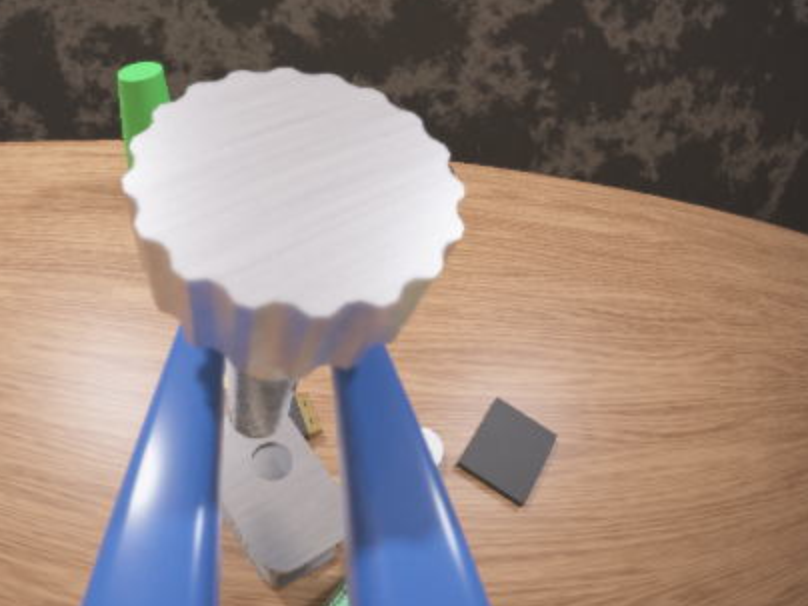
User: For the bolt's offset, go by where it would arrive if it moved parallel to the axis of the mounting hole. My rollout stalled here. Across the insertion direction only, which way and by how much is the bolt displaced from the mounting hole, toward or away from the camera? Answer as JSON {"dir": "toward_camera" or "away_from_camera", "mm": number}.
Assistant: {"dir": "toward_camera", "mm": 10}
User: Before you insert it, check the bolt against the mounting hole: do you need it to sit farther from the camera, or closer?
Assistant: Farther
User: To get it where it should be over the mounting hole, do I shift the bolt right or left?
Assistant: right
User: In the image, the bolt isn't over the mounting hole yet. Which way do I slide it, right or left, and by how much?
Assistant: Right, 6 mm
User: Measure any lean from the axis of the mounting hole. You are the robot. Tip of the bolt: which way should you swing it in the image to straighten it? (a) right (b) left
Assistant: a
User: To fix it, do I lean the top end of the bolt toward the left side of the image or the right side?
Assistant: Left side
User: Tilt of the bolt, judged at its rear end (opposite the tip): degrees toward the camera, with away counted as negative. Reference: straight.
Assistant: 8°
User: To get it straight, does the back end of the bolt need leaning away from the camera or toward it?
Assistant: Away from the camera
